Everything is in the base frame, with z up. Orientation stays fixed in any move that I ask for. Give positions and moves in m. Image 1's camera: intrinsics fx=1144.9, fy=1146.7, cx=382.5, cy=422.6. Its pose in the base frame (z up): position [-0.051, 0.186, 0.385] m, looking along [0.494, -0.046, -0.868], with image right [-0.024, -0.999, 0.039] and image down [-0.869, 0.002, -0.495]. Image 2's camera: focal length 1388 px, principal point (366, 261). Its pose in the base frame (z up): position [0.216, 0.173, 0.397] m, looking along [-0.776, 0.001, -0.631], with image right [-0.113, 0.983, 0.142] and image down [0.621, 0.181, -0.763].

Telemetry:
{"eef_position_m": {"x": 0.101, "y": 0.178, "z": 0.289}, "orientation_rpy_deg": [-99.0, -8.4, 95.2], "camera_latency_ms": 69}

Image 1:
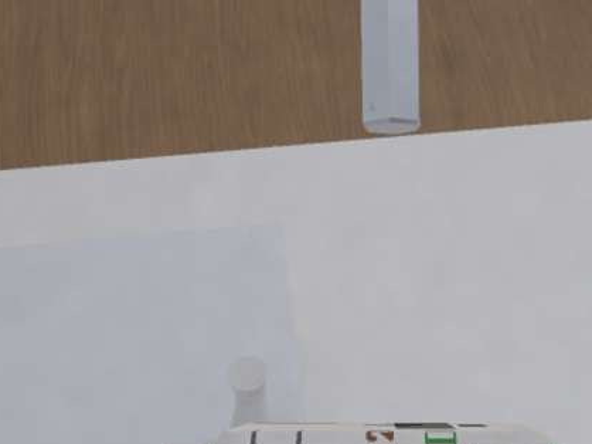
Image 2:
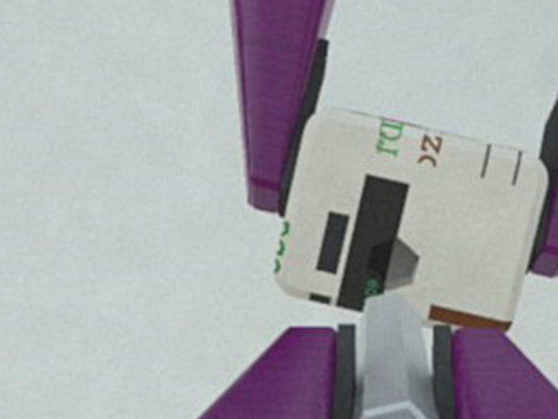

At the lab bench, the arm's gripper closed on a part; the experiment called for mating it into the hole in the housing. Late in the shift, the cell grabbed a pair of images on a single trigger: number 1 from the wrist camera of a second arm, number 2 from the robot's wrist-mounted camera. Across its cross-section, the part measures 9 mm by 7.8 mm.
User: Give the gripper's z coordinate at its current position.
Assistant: 0.289 m

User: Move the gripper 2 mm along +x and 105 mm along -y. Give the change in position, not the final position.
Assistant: {"x": 0.002, "y": -0.105, "z": 0.000}
